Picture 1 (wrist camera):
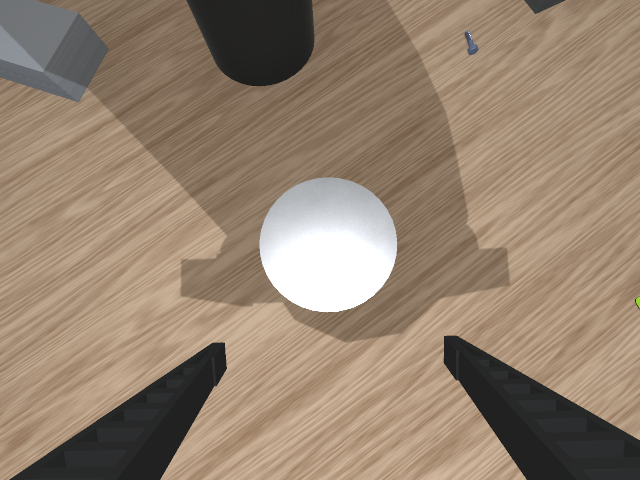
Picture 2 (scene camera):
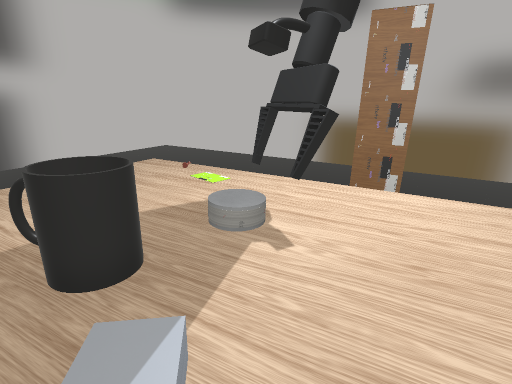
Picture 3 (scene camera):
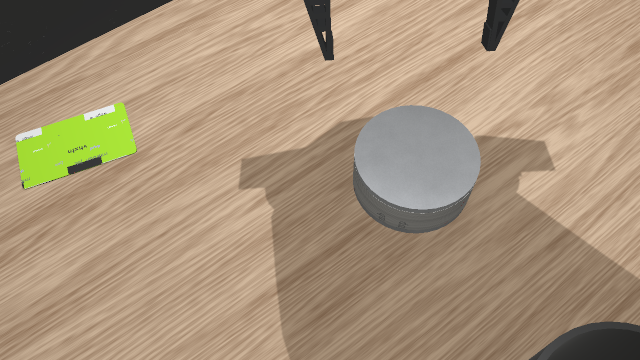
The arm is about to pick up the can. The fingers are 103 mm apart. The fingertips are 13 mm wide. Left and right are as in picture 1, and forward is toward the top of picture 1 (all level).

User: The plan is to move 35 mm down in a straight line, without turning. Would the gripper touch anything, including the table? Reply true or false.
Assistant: false
